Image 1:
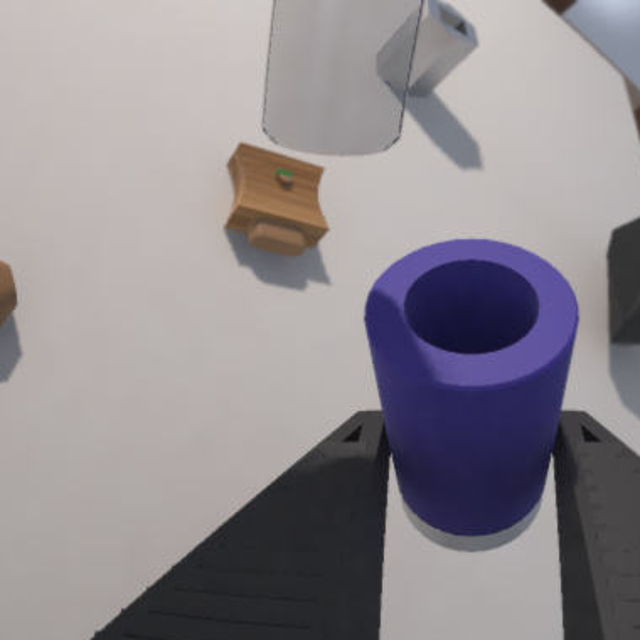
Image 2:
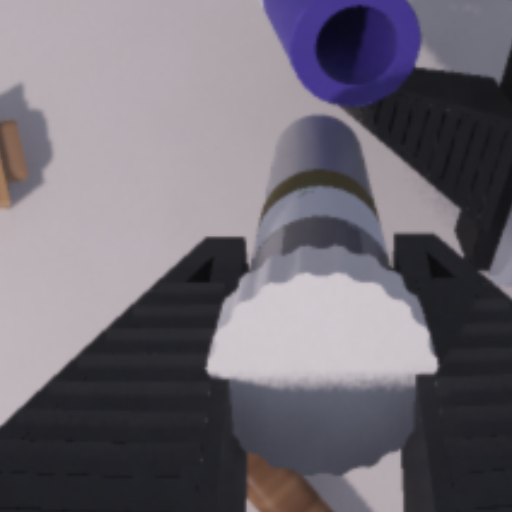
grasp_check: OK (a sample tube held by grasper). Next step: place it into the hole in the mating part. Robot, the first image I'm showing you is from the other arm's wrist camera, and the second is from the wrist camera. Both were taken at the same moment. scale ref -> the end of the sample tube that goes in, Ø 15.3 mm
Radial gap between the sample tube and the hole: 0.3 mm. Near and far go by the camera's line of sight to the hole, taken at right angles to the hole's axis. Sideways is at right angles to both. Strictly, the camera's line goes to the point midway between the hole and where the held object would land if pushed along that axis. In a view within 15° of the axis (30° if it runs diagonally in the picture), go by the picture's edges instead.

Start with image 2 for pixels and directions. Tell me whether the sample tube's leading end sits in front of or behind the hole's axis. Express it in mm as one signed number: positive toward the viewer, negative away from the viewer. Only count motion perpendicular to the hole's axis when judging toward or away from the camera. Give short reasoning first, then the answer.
Image 2: leading end at [318, 156], hole at [357, 45]
Image 1: leading end at [330, 137], hole at [471, 303]
Let g be the gap along the axis, d the offset away from image 2's camera, and s the offset to the right in image 2
s ≈ -16.0 mm
In image 2 it looks 11.5 mm out along the axis: 0.4 g + 0.91 d + 0.11 s = 11.5
In image 1 it looks 18.7 mm out along the axis: 0.72 g - 0.45 d - 0.53 s = 18.7
Solving: g = 18.3 mm, d = 6.5 mm
So: -6.5
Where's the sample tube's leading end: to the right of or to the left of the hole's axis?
Left
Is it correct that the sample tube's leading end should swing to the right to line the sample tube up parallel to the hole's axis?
No
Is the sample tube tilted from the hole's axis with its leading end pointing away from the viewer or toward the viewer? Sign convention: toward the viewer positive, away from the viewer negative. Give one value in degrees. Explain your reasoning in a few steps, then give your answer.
Leading end at [318, 156]
50 mm back along its center line: [320, 250]
If it were straight, that would be at [397, 333]
The difference has a component of 98.1 px toward the viewer
At about 6.5 px/mm, that's 98.1 / 6.5 = 15.1 mm
Its back end leans asin(15.1 / 50) = 18° that way, so its leading end points away from the viewer
So: -18
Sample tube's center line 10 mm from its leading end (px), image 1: [341, 48]
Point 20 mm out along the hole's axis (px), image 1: [471, 154]
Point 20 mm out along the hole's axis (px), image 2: [385, 84]
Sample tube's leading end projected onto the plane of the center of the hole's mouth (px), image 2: [299, 114]
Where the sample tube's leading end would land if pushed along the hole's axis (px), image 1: [351, 261]
